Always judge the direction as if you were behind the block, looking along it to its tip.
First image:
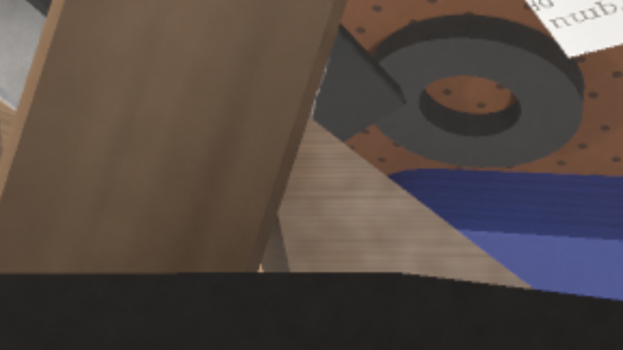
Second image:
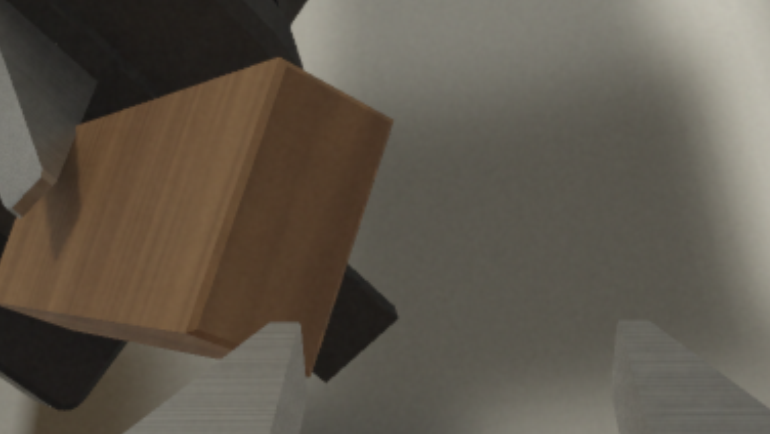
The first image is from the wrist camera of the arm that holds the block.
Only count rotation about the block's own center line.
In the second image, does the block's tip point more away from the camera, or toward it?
toward
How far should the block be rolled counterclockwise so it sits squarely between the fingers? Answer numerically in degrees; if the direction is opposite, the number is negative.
+18.3
